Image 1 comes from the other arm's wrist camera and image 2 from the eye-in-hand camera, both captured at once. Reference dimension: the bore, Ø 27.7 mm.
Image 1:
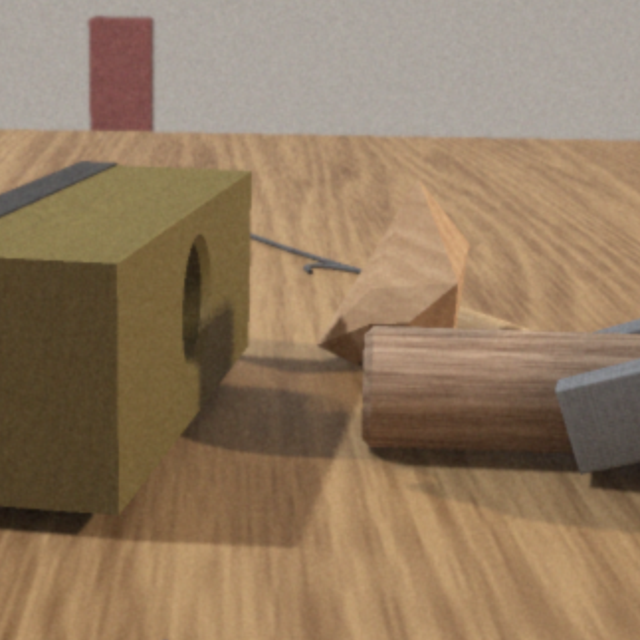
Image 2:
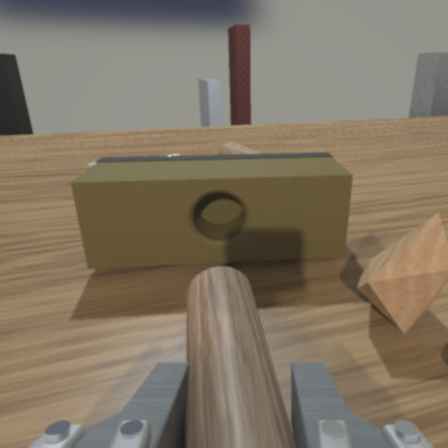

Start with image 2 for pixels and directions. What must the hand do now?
Tilt the held rod's rear end 5.4° left, pivoting on its tip. Shift the held rod 0.9 mm left and 16.6 mm toward the camera. Then guide it straight in.
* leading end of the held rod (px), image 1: (362, 386)
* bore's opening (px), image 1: (197, 304)
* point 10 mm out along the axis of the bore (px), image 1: (240, 306)
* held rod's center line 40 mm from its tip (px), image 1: (541, 392)
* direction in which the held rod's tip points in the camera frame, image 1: [-1.00, -0.03, 0.07]
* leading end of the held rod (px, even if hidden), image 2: (219, 291)
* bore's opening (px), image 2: (219, 218)
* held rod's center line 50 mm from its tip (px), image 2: (233, 394)
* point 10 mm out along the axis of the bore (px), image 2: (219, 227)
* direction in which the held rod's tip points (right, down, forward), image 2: [-0.18, -0.34, 0.92]
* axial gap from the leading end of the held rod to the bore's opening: 38.4 mm
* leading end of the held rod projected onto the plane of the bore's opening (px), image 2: (220, 247)
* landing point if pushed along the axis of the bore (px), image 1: (196, 375)
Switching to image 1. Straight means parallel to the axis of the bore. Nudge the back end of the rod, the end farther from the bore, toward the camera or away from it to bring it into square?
Toward the camera
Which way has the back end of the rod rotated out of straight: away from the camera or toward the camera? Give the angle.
Away from the camera, 5.2°
